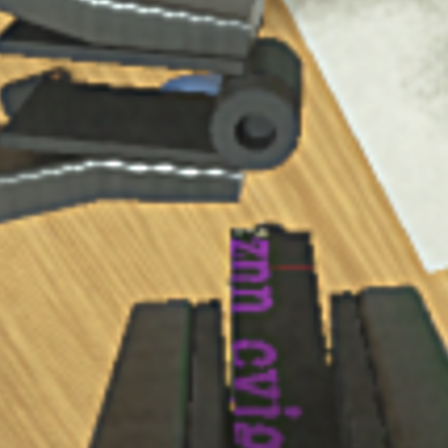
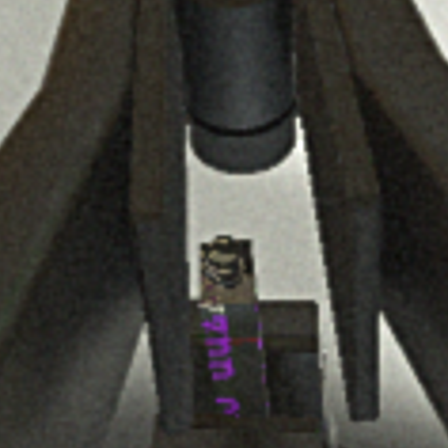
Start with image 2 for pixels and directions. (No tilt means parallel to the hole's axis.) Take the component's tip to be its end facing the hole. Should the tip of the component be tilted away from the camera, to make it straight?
Yes

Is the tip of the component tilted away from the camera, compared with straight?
No

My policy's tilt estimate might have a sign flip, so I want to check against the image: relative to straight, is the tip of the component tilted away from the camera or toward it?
The tip is tilted toward the camera.

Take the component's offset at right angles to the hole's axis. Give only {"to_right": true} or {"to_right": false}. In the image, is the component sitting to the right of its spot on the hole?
{"to_right": false}

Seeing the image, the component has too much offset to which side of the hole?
The left

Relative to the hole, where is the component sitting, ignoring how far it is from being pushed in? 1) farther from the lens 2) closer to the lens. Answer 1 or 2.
1

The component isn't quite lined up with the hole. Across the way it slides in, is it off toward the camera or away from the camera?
away

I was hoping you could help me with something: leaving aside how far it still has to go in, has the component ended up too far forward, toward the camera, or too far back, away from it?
back
